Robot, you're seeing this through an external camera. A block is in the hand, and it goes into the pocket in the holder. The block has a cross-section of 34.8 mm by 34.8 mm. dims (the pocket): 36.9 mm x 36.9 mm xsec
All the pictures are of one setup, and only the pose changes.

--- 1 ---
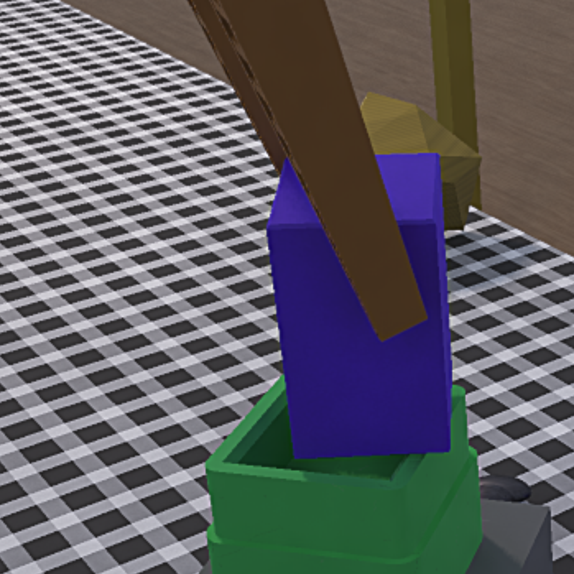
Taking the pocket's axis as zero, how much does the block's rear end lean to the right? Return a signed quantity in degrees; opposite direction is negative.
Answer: 0

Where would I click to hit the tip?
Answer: (377, 414)

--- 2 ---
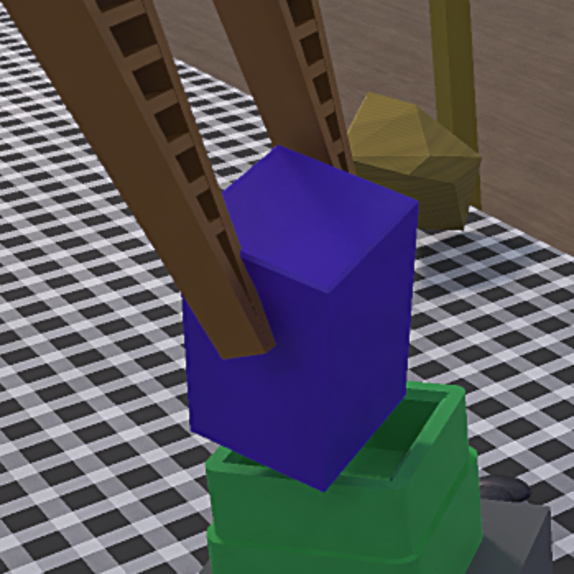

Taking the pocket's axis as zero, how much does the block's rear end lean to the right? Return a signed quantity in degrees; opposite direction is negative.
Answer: +5

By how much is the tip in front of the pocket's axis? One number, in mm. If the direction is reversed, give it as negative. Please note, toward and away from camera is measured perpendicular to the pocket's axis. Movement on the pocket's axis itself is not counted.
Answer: +7.2

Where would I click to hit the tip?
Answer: (300, 415)

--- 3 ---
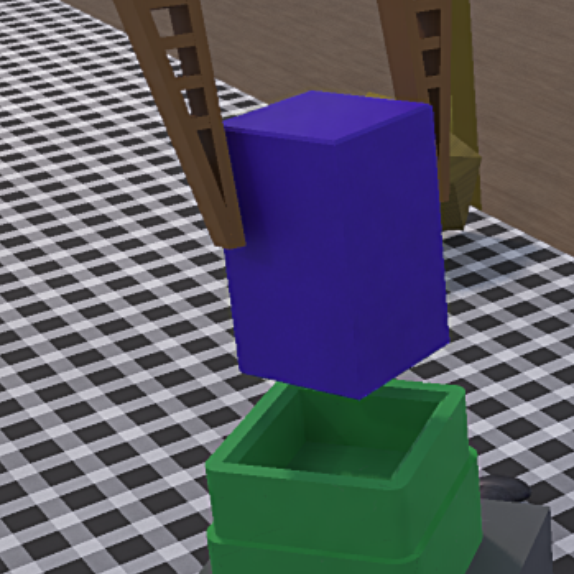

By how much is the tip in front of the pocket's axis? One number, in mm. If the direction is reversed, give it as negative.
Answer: -4.1

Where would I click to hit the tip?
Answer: (346, 359)
